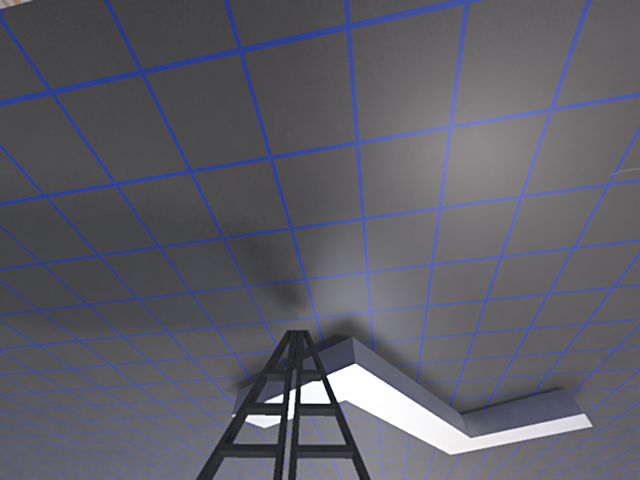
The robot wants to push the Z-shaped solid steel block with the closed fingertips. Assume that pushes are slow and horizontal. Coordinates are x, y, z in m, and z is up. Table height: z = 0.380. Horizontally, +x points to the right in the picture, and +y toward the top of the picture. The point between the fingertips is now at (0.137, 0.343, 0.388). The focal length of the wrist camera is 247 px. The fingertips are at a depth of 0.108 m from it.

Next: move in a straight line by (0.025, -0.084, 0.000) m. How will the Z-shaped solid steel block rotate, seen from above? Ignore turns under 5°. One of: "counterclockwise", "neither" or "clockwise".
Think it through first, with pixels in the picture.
The push goes from (297, 333) to (343, 410).
In the picture, it goes mostly down.
The center of mass is at (412, 408).
The push's line passes left of the center of mass.
Pushing down, left of the center of mass, turns it counterclockwise.
Answer: counterclockwise

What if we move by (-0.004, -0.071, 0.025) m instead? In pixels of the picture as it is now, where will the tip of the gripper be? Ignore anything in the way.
(294, 454)

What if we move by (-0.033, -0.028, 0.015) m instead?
(226, 398)
